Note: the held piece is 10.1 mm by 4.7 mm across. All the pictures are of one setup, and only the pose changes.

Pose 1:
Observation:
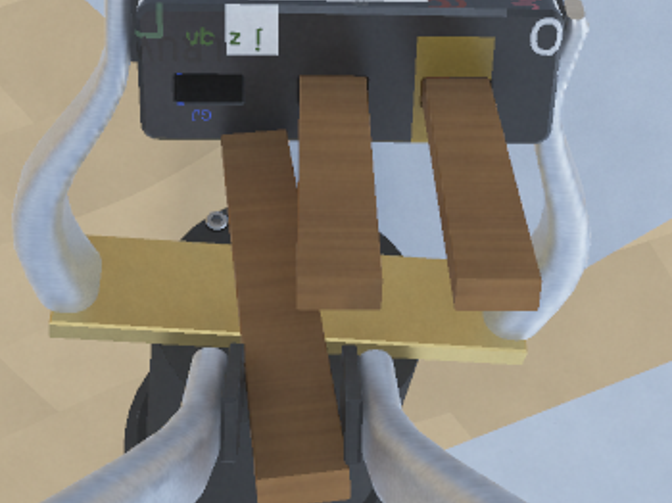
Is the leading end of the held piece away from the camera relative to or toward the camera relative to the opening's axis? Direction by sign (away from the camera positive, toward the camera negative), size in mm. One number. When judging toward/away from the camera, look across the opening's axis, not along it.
7.5
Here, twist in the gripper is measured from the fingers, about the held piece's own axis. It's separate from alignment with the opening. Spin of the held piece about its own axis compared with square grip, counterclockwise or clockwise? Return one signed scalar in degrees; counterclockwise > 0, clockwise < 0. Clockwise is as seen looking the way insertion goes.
3
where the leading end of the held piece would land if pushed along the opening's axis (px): (254, 137)

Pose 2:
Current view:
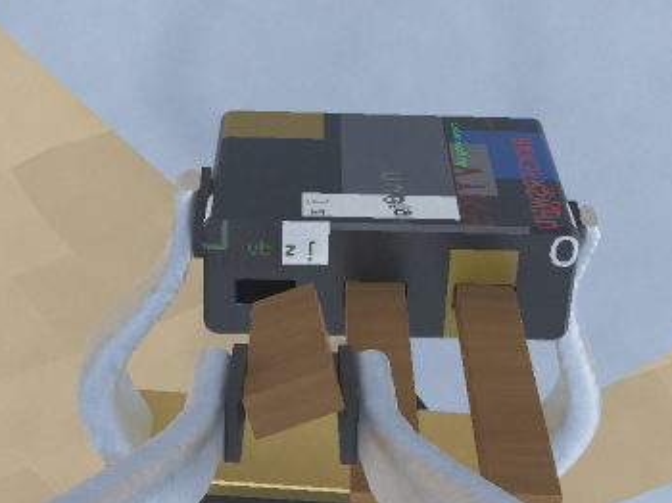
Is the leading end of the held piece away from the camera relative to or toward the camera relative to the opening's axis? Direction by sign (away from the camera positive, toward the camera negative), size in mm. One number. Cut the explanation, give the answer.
-7.3
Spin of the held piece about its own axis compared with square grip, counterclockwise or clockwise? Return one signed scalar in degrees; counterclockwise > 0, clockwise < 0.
20
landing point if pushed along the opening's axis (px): (289, 258)

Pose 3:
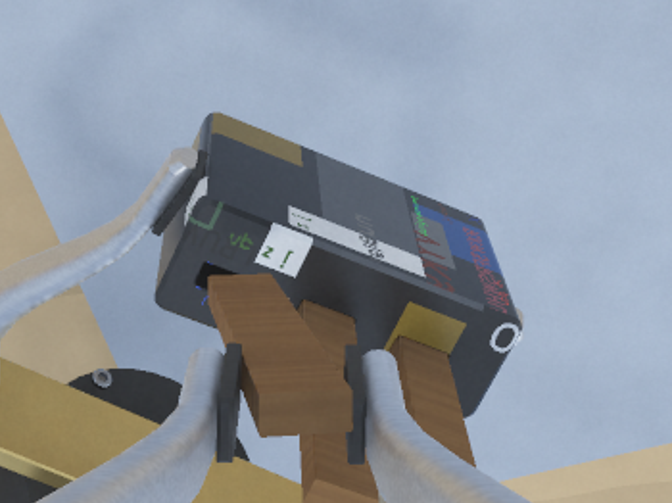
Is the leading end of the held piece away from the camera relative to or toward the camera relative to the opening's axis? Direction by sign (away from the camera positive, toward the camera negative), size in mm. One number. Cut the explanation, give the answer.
-10.0
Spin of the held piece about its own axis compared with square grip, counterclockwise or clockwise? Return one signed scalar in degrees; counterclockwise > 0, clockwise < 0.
2
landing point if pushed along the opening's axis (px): (241, 233)

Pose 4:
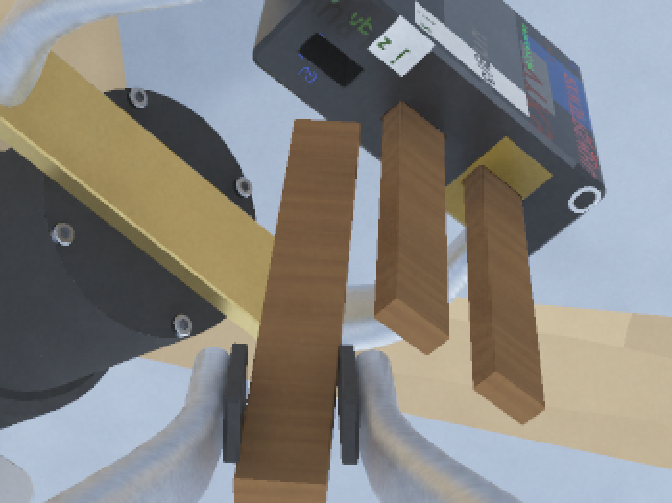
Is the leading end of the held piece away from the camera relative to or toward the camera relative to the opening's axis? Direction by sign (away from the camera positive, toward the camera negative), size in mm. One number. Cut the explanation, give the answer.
1.5
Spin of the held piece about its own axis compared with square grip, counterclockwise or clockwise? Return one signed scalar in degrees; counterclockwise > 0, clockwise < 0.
0
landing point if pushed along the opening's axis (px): (334, 69)

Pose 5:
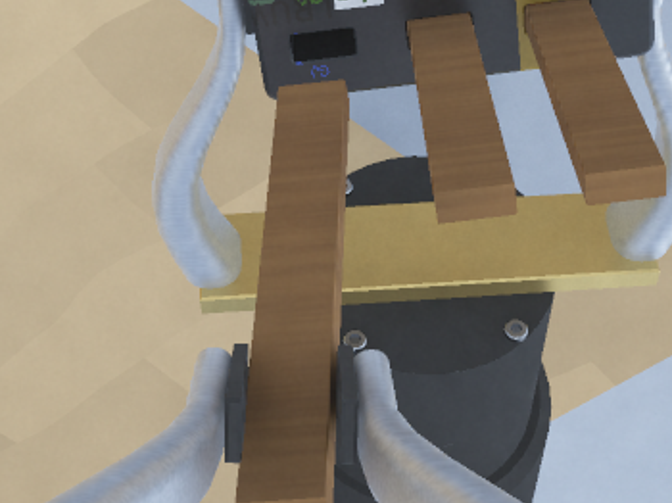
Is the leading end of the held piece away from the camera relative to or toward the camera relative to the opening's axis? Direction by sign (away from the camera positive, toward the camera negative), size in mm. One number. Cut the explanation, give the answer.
0.2
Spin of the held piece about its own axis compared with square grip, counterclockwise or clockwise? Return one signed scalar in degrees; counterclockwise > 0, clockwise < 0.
12
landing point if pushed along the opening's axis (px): (313, 47)

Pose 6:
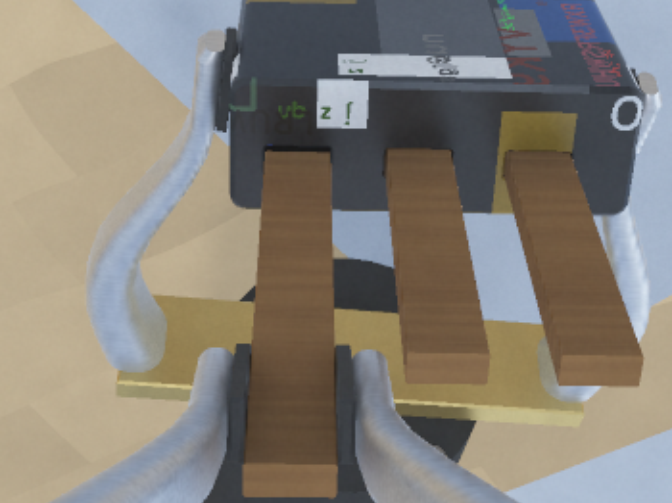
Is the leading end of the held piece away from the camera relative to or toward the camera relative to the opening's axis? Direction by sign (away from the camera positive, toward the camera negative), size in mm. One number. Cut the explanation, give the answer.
0.0
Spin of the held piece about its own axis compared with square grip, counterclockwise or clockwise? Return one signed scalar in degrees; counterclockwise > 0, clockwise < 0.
0
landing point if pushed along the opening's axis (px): (297, 161)

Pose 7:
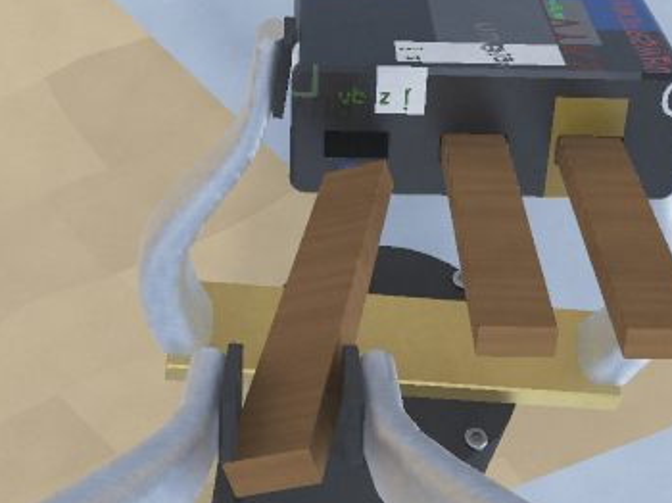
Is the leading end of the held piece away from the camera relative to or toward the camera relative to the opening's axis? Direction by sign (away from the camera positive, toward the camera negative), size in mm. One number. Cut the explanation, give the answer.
1.7
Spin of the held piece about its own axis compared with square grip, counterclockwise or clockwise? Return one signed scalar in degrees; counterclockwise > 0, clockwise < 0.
20
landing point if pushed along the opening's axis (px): (357, 155)

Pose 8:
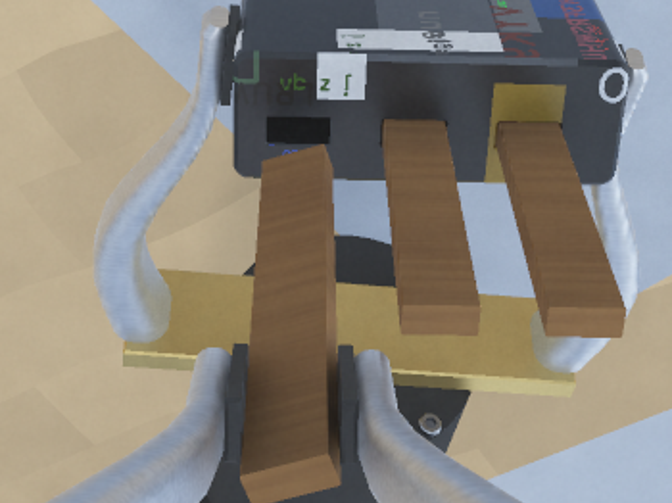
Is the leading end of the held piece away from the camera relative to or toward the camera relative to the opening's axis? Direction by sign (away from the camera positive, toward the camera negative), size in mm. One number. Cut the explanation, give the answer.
0.0
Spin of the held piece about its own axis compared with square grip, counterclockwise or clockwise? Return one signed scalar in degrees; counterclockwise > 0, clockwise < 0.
19
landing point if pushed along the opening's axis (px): (298, 131)
